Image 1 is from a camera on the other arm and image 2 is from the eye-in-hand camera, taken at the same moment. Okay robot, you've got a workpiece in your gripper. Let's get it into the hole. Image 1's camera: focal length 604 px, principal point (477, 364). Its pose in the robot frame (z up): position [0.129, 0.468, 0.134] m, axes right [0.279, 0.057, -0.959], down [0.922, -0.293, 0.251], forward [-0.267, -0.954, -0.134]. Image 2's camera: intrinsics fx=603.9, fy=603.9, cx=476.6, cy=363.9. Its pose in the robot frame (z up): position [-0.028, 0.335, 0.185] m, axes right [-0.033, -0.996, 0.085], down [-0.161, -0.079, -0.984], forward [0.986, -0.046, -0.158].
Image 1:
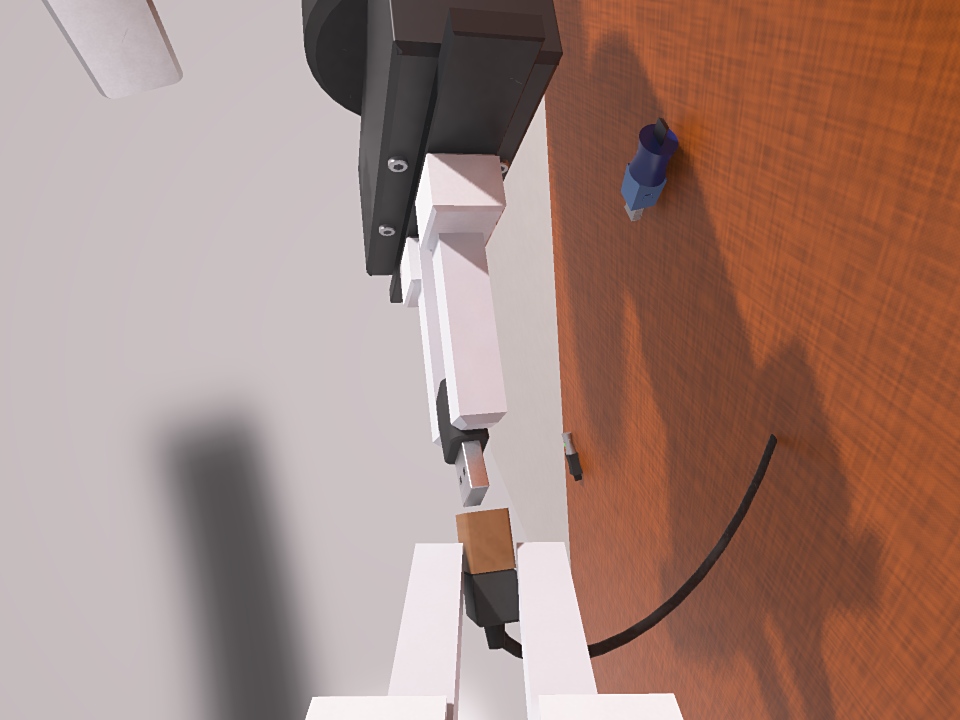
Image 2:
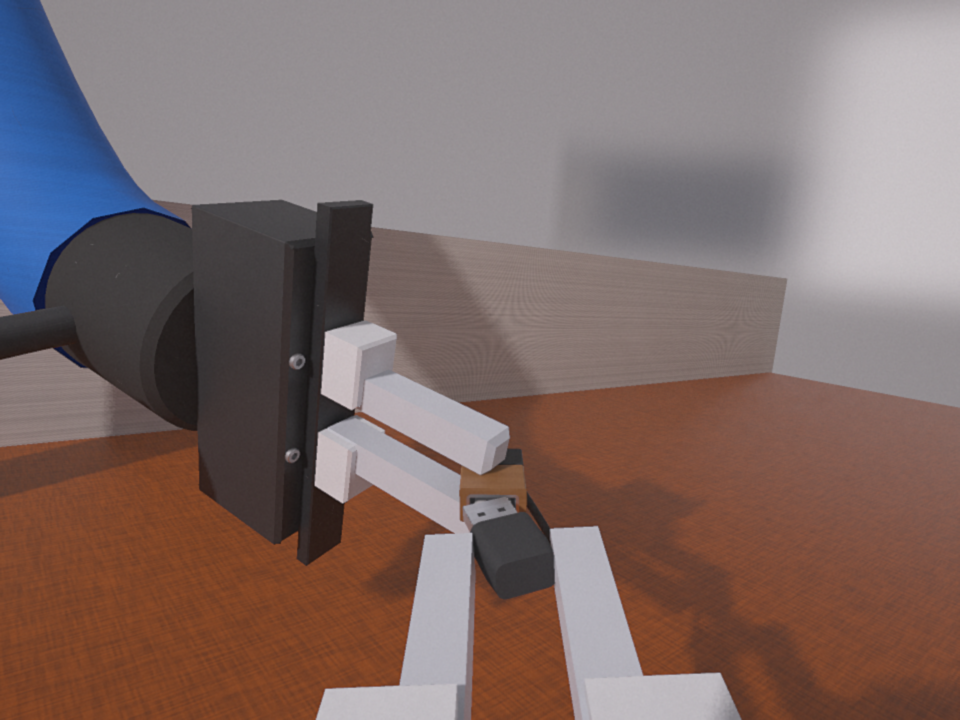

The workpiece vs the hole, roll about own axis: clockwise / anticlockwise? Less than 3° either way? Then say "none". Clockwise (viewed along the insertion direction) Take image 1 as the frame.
anticlockwise
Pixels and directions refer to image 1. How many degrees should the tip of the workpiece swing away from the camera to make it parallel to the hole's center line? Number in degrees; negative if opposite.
18
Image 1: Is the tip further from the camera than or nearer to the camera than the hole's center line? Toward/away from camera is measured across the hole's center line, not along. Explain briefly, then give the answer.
Image 1: tip at (476, 497), hole at (480, 511)
Image 2: tip at (485, 508), hole at (492, 505)
Let g be the gap along the axis, d the offset away from image 1's camera, and s the offset to the right in image 1
s ≈ -0.7 mm
In image 1 it looks 3.4 mm out along the axis: 1.0 g - 0.01 d = 3.4
In image 2 it looks -2.0 mm across the axis (right is positive): 0.98 d - 0.17 s = -2.0
Solving: g = 3.4 mm, d = -2.2 mm
=> nearer
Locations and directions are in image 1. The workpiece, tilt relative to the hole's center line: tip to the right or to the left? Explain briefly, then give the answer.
Tip at (476, 497)
10 mm back along its center line: (468, 458)
If it were straight, that would be at (471, 454)
The difference has a component of 3.2 px to the left
At about 4.14 px/mm, that's 3.2 / 4.14 = 0.8 mm
Its tail end leans asin(0.8 / 10) = 5° that way, so its tip points to the right
=> right
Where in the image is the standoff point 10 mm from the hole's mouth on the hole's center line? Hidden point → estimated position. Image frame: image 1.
(475, 469)
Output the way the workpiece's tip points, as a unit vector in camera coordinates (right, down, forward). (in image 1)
[0.19, 0.83, -0.53]
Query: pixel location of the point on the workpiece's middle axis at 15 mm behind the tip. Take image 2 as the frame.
(504, 539)
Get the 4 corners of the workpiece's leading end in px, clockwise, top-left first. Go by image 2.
(462, 506), (506, 496), (507, 511), (463, 521)
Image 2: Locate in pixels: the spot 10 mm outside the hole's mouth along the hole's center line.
(493, 526)
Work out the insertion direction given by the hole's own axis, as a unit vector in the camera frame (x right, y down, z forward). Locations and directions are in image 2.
[0.02, -0.31, 0.95]
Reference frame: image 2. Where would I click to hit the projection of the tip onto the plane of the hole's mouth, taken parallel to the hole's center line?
(485, 501)
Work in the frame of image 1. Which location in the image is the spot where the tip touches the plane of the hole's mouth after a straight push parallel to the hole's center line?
(477, 511)
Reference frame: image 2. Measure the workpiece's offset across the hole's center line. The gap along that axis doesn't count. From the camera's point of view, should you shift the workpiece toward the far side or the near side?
The far side
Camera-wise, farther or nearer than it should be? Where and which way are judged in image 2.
Nearer
